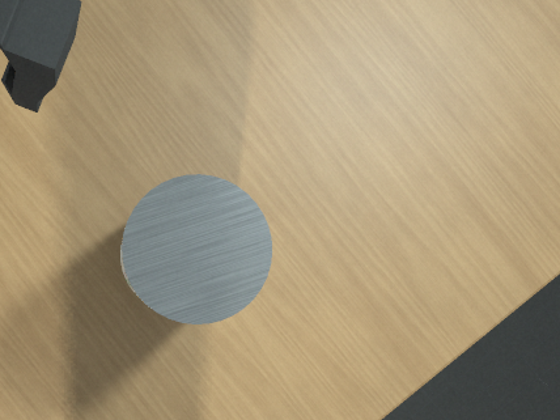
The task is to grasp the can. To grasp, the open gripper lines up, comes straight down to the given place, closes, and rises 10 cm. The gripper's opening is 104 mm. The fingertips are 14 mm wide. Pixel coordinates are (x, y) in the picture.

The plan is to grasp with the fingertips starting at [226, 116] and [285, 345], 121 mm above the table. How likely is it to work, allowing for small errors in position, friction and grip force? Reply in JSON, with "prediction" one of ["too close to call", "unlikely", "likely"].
{"prediction": "too close to call"}
